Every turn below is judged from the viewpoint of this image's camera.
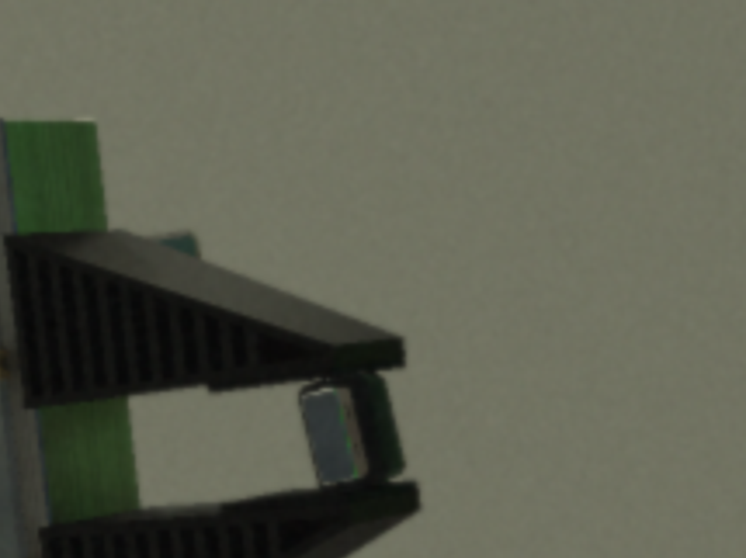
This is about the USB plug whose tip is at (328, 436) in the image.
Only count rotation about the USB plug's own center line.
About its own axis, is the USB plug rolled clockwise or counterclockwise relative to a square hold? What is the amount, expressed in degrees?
counterclockwise, 7 degrees
